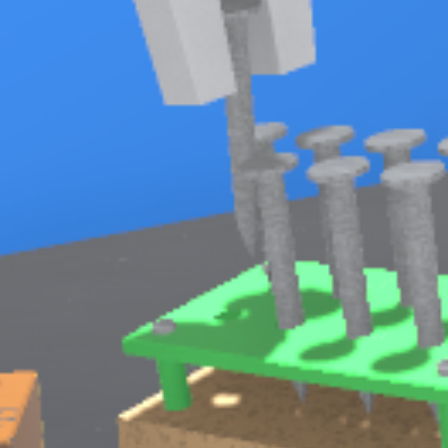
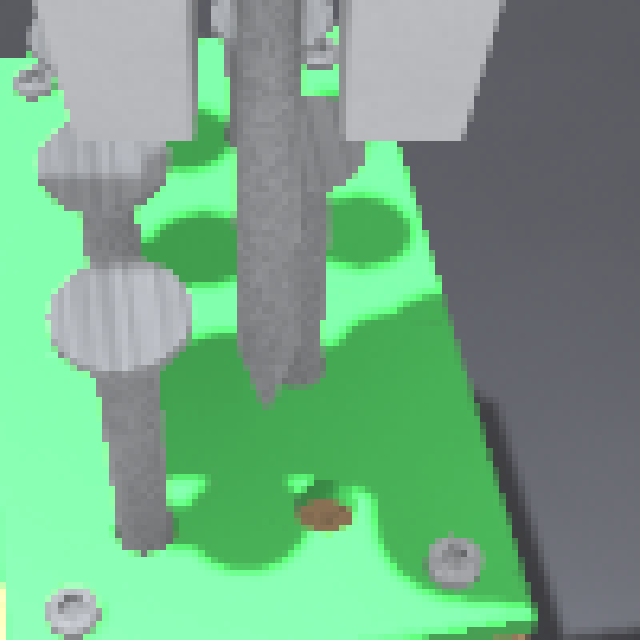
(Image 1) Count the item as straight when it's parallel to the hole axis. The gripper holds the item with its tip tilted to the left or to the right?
The tip is tilted to the left.
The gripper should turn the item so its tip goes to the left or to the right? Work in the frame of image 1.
So the tip goes to the right.
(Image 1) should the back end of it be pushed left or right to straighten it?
left
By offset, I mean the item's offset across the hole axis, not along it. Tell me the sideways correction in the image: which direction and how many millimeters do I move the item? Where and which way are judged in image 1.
Left, 5.8 mm
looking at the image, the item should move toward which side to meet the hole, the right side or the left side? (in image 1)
the left side
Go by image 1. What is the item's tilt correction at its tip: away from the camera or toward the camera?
The tip needs 6° toward the camera.
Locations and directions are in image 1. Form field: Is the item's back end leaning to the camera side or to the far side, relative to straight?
The back end leans 6° to the camera side.
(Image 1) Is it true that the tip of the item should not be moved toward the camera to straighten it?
No
